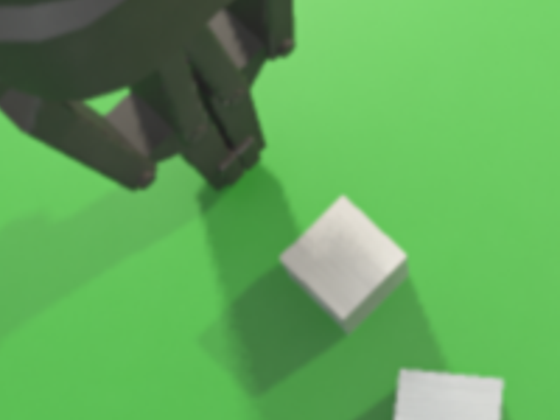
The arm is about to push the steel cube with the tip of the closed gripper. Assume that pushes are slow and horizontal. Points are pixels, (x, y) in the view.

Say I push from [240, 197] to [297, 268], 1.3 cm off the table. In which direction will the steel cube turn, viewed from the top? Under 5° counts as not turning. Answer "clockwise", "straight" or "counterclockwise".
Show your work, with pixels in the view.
In the view, it goes mostly down.
The center of mass is at [346, 266].
The push's line passes left of the center of mass.
Pushing down, left of the center of mass, turns it counterclockwise.
Answer: counterclockwise
